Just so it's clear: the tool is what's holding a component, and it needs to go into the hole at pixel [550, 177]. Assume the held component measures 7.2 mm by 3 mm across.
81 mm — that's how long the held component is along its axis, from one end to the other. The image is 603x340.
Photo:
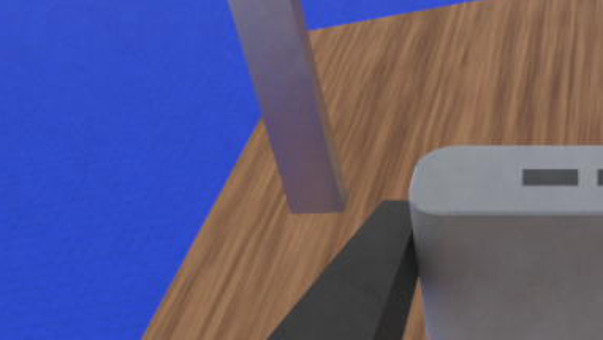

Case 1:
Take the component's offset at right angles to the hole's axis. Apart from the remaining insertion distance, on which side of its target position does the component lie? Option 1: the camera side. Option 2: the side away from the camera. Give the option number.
1
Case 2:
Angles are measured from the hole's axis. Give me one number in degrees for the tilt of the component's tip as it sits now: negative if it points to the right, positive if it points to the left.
-3°
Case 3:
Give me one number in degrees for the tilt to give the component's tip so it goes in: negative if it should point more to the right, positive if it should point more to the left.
+3°
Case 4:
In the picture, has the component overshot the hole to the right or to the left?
It has overshot to the left.
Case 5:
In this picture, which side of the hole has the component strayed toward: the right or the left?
It has strayed toward the left.
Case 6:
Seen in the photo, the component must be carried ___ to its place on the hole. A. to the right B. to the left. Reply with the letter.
A
